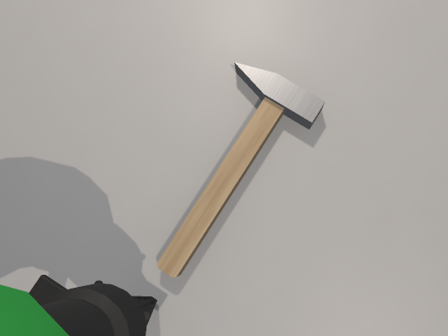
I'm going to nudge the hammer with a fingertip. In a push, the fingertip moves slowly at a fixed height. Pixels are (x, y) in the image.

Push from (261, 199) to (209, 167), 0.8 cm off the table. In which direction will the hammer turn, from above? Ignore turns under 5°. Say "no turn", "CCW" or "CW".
CW
